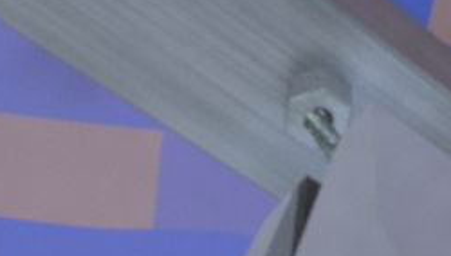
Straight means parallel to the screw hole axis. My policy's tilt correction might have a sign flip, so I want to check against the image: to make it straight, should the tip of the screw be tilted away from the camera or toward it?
The tip should be tilted toward the camera.
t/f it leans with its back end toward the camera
true
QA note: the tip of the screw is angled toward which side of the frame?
Left
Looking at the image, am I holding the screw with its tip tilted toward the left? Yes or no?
Yes
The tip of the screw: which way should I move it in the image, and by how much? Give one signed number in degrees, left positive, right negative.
-18°
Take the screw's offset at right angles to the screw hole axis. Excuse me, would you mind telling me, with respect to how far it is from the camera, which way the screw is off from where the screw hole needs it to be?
Too near the camera
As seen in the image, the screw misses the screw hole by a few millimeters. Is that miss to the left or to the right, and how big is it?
To the left, 1 mm
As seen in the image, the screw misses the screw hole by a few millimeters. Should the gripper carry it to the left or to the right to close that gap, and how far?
To the right, 1 mm
